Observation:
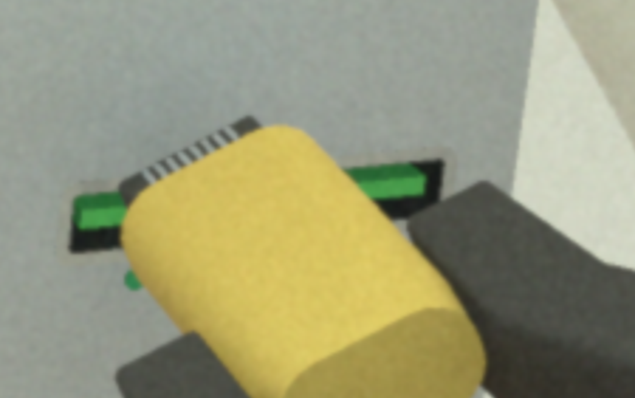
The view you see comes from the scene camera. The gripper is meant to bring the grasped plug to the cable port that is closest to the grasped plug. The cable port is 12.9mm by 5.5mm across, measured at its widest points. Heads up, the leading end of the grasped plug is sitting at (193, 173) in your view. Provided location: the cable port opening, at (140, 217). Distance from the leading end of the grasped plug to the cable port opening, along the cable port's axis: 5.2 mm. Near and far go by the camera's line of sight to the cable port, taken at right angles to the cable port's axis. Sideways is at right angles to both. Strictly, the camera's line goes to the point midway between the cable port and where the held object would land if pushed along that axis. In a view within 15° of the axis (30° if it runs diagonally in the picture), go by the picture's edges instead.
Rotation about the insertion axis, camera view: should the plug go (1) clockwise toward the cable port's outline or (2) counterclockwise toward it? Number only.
1
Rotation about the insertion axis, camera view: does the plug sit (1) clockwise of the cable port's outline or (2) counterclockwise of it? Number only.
2
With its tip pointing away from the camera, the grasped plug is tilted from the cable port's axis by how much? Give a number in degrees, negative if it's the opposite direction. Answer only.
4
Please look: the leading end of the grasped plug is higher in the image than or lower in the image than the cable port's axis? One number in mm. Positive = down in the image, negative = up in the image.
-5.7
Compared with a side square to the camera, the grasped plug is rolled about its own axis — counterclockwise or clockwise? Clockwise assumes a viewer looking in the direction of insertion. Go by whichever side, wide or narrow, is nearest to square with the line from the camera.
Clockwise
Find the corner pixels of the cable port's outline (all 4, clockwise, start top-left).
(72, 194), (213, 180), (207, 240), (67, 255)
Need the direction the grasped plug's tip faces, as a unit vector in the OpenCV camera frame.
[-0.26, -0.48, 0.84]
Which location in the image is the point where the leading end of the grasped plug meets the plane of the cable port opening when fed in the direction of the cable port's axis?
(167, 149)
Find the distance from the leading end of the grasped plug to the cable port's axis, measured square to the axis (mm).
6.3 mm
